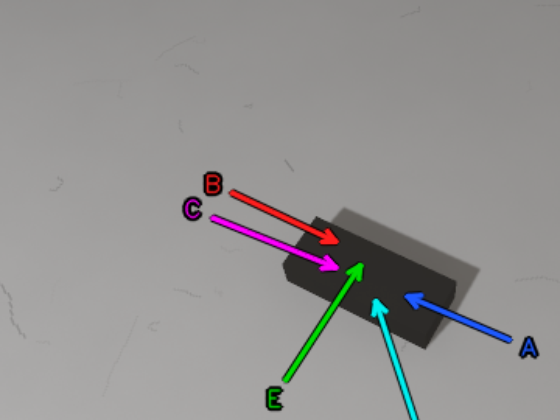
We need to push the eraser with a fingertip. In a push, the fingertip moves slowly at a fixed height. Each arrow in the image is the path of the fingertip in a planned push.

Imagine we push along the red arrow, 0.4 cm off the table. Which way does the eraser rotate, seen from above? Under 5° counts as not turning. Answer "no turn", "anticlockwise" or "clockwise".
clockwise
